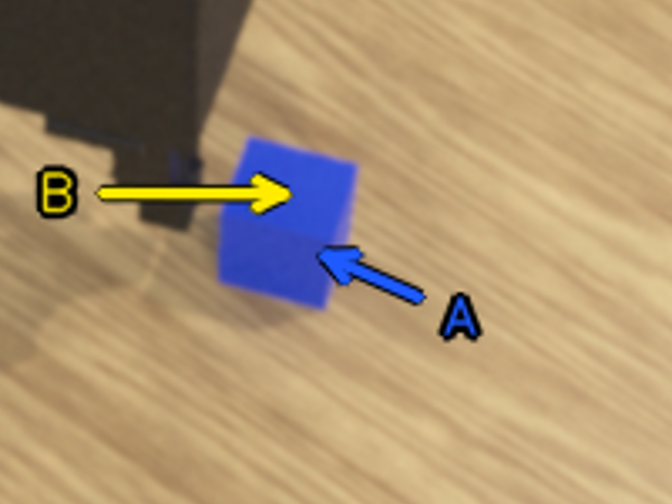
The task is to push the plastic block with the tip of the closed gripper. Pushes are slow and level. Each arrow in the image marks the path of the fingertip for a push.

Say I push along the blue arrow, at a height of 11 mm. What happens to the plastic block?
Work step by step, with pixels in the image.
The push goes from (418, 297) to (325, 256).
In the image, it goes mostly left.
The center of mass is at (287, 224). Projected to the push's height, it's at (285, 238).
The push's line passes through the center of mass.
Pushing left, through the center of mass, slides it with almost no turn.
Answer: It slides along with almost no turn.
